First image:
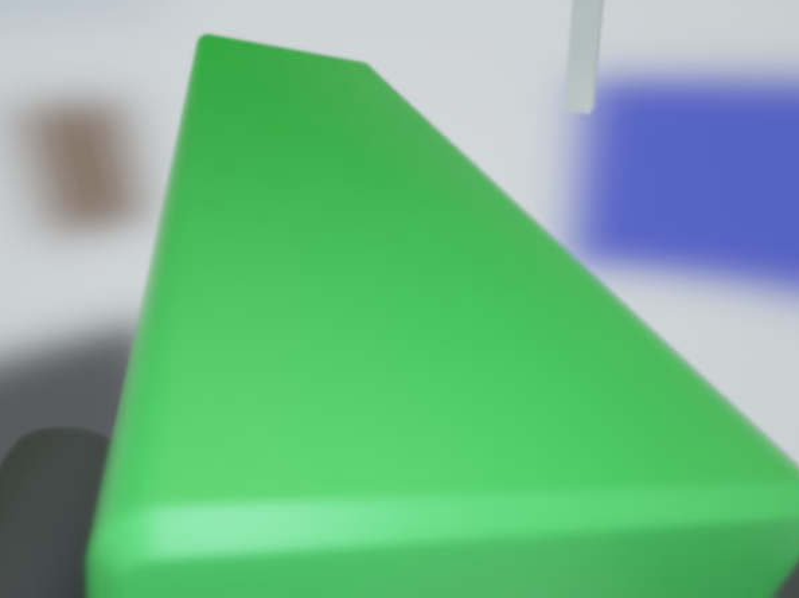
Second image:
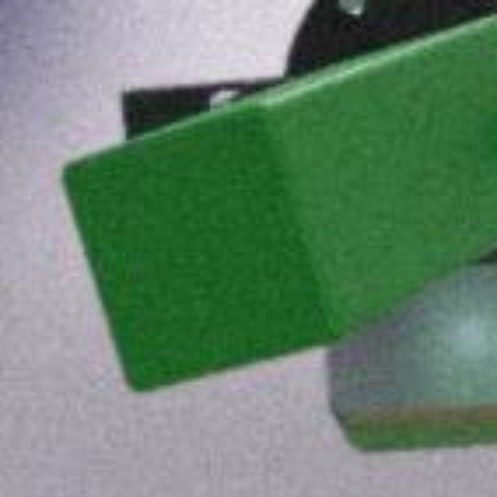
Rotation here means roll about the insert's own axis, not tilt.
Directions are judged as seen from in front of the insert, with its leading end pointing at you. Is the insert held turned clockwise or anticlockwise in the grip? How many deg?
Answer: 12.7° anticlockwise
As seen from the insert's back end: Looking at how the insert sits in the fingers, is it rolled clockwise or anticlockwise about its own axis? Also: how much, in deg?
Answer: 12.7° clockwise
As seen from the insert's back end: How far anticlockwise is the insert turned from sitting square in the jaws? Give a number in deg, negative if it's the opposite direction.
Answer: -12.7
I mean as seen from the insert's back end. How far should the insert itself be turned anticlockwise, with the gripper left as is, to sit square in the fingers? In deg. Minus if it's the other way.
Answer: 12.7
